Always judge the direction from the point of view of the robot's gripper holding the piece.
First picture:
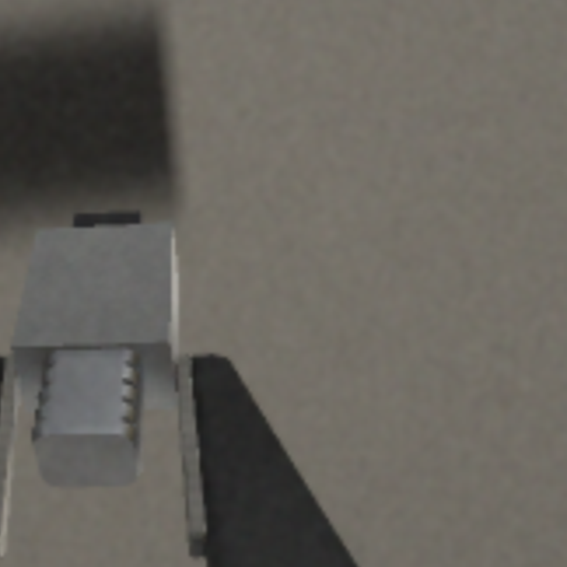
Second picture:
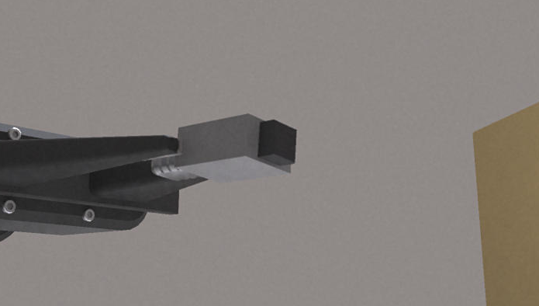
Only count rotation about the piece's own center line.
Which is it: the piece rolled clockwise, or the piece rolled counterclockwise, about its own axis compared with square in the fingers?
counterclockwise

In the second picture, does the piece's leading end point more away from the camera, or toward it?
toward
